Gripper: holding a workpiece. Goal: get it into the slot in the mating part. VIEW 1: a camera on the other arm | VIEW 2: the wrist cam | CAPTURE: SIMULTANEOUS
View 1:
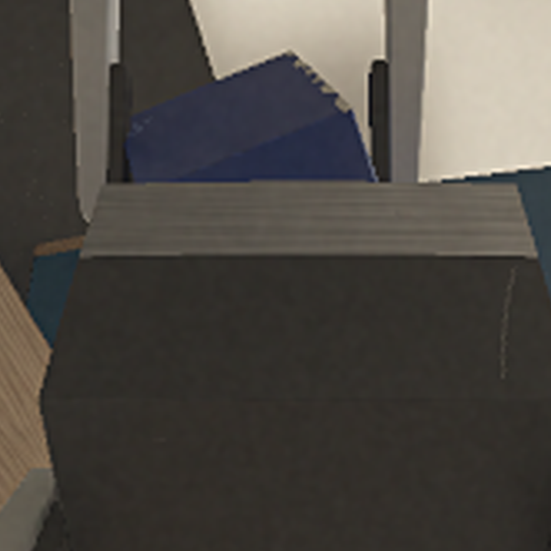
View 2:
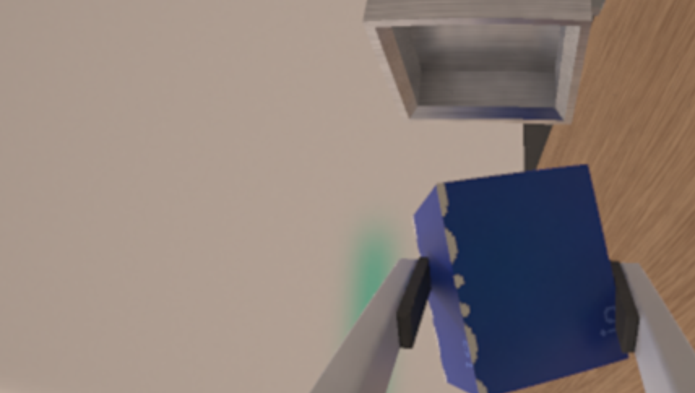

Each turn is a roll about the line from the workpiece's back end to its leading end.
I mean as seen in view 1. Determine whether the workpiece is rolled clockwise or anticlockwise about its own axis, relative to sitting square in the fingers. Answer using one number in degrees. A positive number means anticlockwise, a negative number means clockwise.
19

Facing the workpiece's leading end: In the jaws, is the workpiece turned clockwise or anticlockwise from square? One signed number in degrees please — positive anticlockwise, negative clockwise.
19

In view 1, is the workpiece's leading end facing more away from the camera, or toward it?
Toward

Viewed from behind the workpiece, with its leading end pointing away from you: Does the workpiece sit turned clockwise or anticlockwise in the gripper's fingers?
Clockwise

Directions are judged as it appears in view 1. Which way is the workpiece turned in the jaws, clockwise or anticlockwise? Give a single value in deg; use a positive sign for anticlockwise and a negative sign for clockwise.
19
